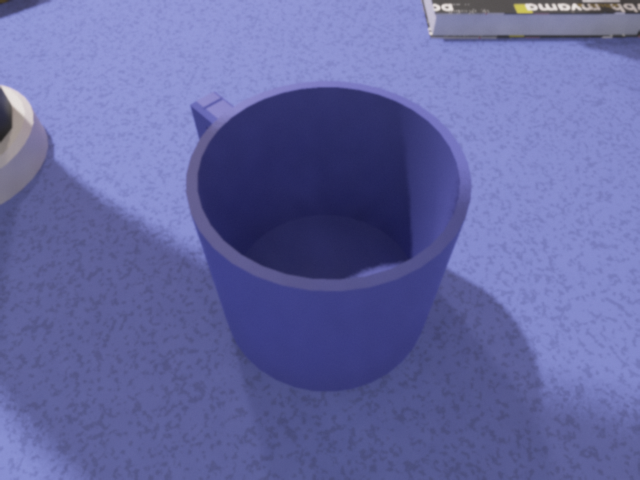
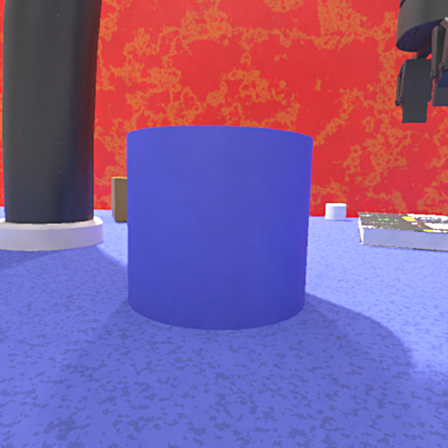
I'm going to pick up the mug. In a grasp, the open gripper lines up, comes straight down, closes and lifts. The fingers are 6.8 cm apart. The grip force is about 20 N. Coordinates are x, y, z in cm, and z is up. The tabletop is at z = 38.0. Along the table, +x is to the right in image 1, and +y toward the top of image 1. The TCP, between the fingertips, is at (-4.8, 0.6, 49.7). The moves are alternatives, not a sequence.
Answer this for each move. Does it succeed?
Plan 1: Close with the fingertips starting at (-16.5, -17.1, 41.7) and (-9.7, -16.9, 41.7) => Yes.
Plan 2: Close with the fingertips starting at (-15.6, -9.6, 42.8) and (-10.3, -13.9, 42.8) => No.
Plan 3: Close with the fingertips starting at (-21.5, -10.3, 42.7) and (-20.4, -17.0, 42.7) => No.
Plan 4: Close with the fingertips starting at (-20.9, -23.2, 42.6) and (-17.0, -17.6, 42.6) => Yes.
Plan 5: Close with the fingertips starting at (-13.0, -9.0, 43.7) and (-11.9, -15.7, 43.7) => No.
